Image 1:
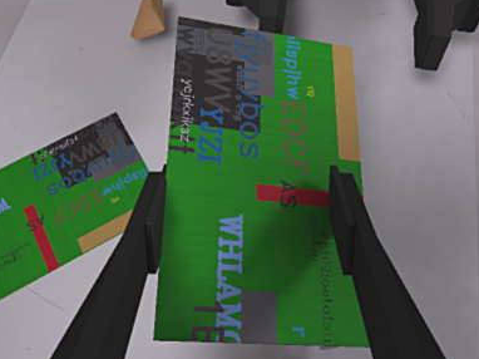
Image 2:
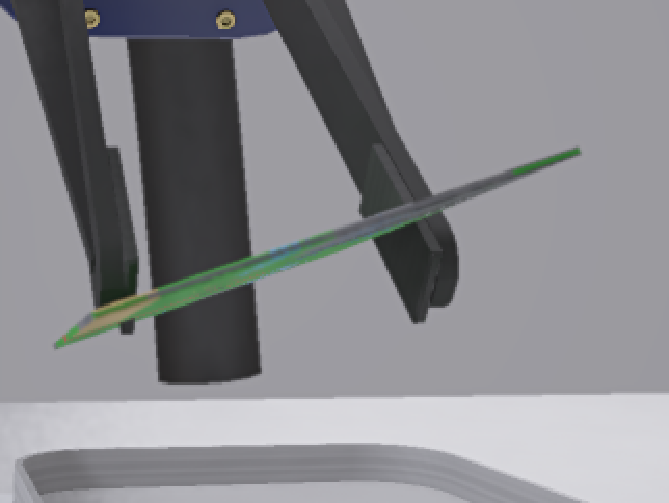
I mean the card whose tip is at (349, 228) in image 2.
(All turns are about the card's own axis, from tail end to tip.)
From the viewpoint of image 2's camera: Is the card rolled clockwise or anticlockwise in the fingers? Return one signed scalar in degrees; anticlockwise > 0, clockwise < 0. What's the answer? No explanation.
16.7
